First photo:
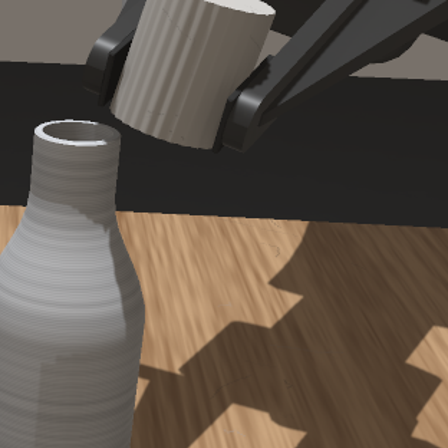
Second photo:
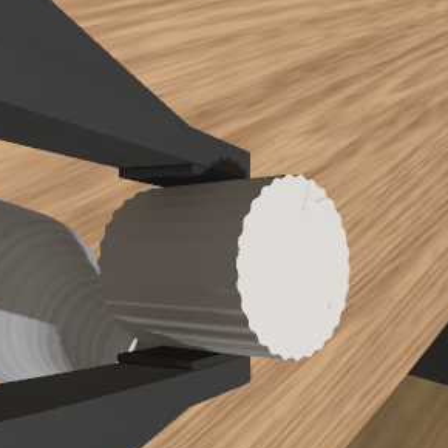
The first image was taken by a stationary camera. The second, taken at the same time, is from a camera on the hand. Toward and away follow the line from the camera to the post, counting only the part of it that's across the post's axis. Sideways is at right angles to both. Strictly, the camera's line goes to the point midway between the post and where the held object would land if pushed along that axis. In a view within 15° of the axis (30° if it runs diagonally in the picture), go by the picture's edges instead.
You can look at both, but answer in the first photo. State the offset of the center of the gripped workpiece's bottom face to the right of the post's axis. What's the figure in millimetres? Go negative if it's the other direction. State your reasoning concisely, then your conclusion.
Leading end at (166, 124), post at (77, 131)
Gap along the axis ≈ 3.1 mm
Pushed straight on, it lands at (165, 138)
Its miss has a component of 87.9 px to the right
Scale that way ≈ 4.55 px/mm
Offset = 87.9 / 4.55 = 19.3 mm
So: +19.3
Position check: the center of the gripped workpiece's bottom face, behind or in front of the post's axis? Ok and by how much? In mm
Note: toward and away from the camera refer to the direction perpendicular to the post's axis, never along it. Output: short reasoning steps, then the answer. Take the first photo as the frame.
The first photo: leading end at (166, 124), post at (77, 131)
The second photo: leading end at (160, 266), post at (156, 360)
Let g be the gap along the axis, d the offset away from the first photo's camera, and s the offset to the right in the first photo
s ≈ 19.3 mm
In the first photo it looks 2.6 mm out along the axis: 0.96 g + 0.27 d - 0.01 s = 2.6
In the second photo it looks -5.7 mm out along the axis: 0.76 g - 0.48 d - 0.44 s = -5.7
Solving: g = 3.1 mm, d = -0.8 mm
So: 0.8 mm in front
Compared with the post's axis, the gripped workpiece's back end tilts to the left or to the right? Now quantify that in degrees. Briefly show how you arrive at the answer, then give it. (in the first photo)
Leading end at (166, 124)
20 mm back along its center line: (199, 36)
If it were straight, that would be at (177, 33)
The difference has a component of 21.7 px to the right
At about 4.79 px/mm, that's 21.7 / 4.79 = 4.5 mm
Its back end leans asin(4.5 / 20) = 13° that way, so its leading end points to the left
So: 13° right
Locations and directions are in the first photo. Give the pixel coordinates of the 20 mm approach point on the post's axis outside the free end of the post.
(85, 41)
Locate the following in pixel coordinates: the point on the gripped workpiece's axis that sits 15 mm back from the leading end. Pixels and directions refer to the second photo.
(224, 267)
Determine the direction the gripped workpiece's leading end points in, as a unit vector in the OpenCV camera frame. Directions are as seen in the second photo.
[-0.82, 0.09, 0.57]
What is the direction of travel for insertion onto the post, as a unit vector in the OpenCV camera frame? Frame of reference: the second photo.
[-0.85, -0.13, 0.52]
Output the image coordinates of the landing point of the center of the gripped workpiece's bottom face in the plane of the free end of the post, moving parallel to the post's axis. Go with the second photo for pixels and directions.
(147, 262)
